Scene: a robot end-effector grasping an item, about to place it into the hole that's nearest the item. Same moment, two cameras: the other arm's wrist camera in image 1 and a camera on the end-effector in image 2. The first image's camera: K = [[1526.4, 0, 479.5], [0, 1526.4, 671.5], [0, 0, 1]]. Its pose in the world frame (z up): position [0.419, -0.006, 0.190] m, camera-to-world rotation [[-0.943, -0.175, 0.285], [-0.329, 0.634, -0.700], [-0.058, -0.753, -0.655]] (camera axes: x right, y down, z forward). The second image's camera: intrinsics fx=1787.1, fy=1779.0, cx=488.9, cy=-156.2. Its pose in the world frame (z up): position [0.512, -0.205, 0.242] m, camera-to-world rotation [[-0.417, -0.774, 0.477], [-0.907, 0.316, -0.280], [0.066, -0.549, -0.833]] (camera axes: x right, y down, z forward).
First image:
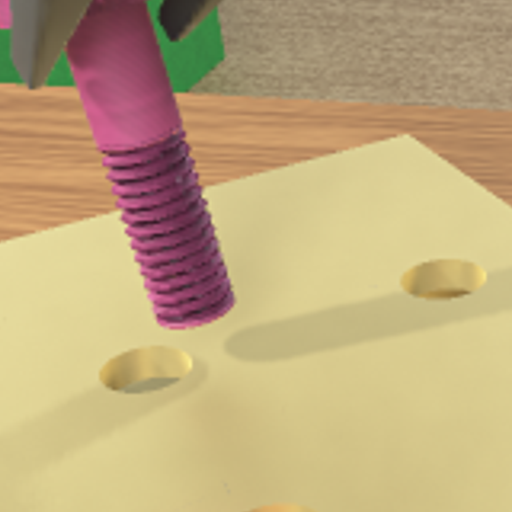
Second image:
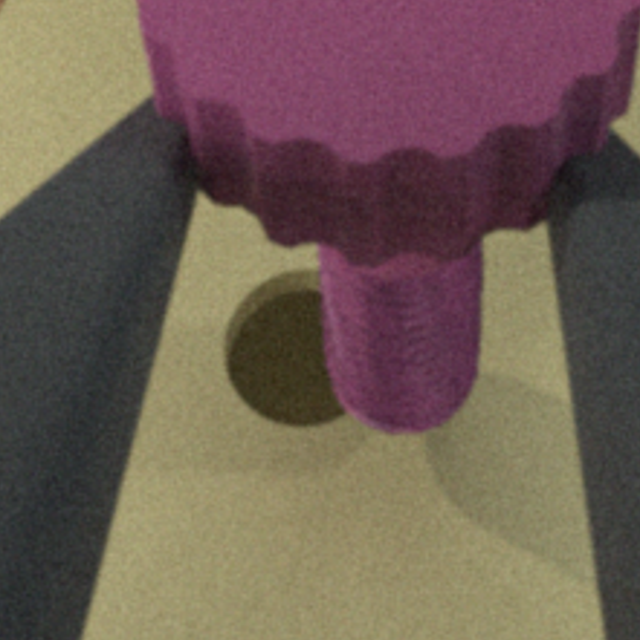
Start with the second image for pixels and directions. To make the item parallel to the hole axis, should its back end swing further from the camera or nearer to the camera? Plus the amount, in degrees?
nearer, 8°
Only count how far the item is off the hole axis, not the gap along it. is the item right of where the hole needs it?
yes
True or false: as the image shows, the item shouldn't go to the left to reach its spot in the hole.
False
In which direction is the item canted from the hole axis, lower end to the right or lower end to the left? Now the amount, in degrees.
right, 2°
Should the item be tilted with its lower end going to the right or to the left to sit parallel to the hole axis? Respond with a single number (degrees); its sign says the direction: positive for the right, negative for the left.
-2
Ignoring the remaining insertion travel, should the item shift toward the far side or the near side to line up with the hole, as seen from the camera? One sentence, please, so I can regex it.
It should shift toward the far side.
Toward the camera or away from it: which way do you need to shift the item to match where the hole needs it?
Away
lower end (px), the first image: (196, 311)
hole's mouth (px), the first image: (145, 369)
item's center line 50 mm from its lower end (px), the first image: (109, 37)
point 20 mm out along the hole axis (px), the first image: (123, 271)
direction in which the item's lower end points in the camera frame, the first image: [0.18, 0.78, 0.60]
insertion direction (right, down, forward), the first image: [0.06, 0.75, 0.65]
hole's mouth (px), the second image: (304, 346)
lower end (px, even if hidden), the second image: (404, 364)
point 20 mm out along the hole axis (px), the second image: (300, 283)
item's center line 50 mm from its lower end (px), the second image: (396, 102)
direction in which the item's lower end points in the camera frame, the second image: [-0.02, 0.66, 0.75]
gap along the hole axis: 9 mm
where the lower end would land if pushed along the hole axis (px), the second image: (402, 390)
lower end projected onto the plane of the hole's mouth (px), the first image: (205, 354)
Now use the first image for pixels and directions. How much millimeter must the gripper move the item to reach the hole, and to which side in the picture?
12 mm to the left
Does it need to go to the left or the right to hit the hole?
left
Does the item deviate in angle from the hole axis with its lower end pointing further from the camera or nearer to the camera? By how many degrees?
nearer, 5°
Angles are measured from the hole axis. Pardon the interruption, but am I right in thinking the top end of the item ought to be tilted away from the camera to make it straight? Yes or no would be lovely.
No
